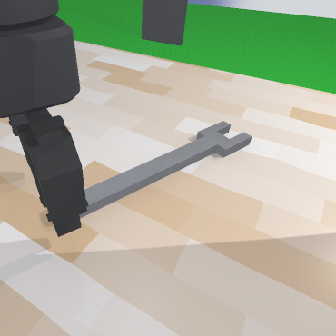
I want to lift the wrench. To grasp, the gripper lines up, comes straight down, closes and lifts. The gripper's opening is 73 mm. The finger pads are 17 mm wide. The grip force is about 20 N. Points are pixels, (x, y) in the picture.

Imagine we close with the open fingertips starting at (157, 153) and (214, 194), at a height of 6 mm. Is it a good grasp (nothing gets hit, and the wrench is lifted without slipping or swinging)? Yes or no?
Yes
